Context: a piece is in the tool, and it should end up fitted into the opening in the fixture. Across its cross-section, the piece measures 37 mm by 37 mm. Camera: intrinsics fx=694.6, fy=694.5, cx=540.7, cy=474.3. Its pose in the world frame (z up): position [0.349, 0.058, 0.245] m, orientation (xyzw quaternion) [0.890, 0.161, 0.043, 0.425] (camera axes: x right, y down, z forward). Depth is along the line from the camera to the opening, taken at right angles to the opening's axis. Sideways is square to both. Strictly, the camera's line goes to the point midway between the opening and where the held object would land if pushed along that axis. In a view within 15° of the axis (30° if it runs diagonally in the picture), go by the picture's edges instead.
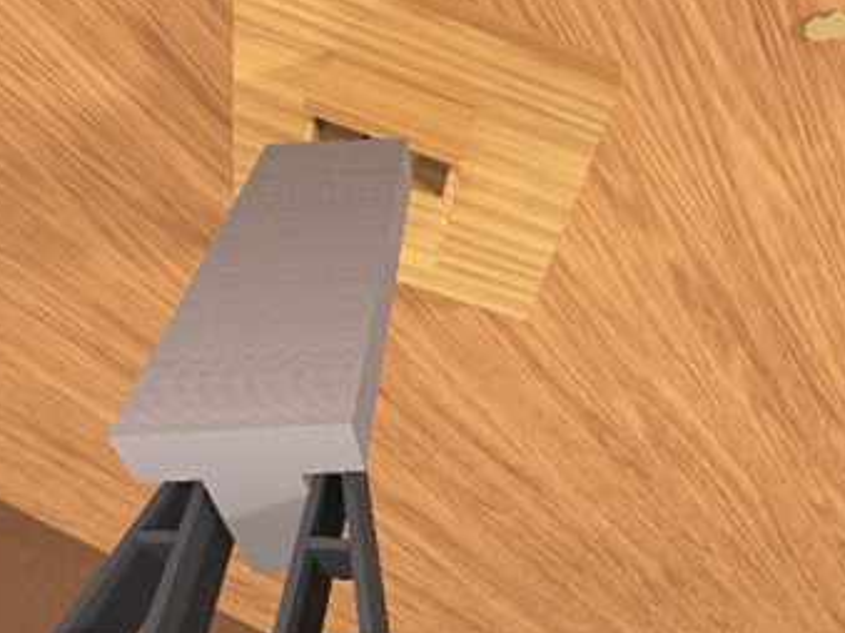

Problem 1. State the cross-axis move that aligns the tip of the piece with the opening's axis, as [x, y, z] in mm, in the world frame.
[4.6, -0.4, 0.0]
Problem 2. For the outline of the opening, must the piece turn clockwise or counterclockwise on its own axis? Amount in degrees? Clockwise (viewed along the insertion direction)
20 deg clockwise
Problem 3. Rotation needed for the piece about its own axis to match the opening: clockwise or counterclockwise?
Clockwise
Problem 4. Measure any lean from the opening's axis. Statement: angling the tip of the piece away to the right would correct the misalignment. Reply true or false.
true
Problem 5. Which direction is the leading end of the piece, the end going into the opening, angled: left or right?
left
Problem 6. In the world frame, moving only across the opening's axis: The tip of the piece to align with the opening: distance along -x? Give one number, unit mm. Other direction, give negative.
-4.6
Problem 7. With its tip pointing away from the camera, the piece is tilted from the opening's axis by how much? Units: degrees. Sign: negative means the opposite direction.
7
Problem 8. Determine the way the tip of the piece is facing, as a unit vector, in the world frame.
[-0.09, -0.11, -0.99]
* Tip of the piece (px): [352, 208]
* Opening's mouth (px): [373, 201]
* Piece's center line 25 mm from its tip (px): [339, 252]
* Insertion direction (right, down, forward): [0.06, -0.77, 0.64]
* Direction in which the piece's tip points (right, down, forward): [-0.06, -0.72, 0.69]
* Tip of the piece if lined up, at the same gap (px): [367, 215]
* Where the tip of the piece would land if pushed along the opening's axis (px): [358, 194]
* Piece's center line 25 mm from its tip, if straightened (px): [329, 259]
